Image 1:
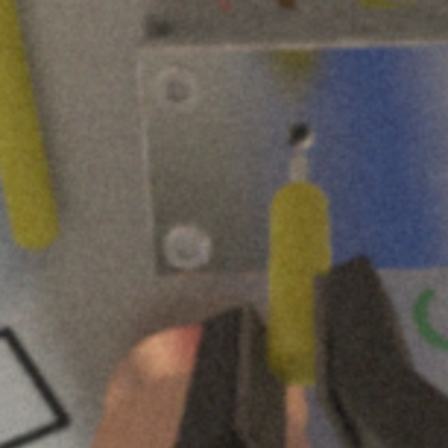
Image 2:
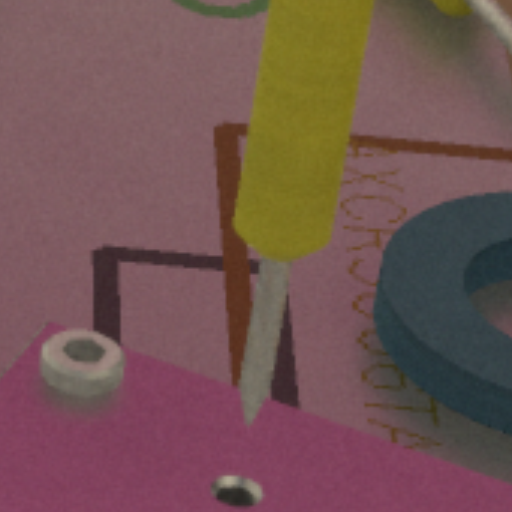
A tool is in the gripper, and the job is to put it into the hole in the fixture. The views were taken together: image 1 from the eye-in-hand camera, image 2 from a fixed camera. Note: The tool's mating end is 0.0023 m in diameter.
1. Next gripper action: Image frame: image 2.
It's lined up and straight, so slide it straight in.
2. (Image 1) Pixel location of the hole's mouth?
[299, 135]
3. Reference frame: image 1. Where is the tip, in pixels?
[299, 151]
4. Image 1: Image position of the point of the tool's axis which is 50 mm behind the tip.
[301, 331]
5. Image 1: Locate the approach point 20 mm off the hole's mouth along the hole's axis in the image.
[300, 194]
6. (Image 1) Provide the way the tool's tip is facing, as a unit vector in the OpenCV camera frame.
[0.00, -0.47, 0.89]
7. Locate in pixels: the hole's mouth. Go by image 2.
[236, 491]
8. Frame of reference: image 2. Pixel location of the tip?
[248, 424]
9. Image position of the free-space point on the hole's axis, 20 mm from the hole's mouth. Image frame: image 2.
[273, 278]
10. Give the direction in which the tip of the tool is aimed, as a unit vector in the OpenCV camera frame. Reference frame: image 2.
[-0.06, 0.84, 0.53]
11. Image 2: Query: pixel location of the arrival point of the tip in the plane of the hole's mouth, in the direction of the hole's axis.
[236, 489]
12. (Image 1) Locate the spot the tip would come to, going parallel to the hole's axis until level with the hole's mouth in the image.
[298, 133]
